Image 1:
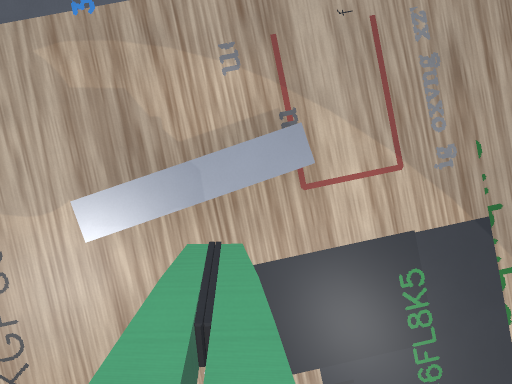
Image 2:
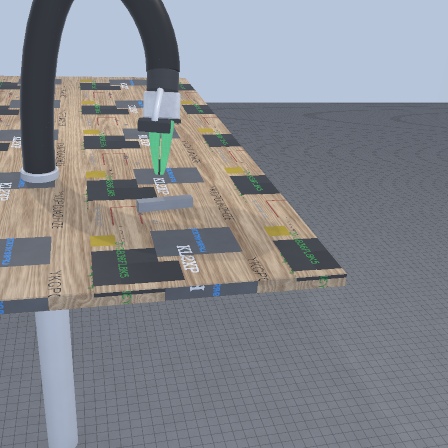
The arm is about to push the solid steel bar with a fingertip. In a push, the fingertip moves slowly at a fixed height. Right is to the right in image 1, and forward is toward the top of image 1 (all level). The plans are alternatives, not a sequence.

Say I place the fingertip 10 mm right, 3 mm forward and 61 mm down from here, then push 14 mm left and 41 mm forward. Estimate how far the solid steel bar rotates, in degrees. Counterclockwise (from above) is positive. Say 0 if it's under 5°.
28

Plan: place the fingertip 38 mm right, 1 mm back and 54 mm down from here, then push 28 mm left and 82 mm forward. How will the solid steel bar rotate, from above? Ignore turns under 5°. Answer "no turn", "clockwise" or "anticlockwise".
anticlockwise

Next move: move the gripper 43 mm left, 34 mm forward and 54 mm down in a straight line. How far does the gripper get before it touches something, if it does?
About 61 mm

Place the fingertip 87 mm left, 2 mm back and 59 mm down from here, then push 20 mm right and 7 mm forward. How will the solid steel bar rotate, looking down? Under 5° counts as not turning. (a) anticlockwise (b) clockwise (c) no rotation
c

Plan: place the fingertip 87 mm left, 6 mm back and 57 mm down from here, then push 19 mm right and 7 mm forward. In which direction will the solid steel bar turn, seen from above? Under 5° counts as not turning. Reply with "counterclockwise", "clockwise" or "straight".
straight

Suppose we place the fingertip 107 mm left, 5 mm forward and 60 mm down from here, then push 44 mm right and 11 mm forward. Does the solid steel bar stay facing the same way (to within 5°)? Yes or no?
Yes

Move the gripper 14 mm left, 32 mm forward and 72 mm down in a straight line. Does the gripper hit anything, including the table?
Yes

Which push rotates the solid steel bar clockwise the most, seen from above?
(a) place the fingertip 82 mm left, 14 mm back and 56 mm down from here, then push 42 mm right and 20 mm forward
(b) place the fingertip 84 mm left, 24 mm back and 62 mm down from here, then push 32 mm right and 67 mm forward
(b)

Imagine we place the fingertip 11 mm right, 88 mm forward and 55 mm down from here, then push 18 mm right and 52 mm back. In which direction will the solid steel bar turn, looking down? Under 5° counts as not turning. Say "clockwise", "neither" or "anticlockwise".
clockwise
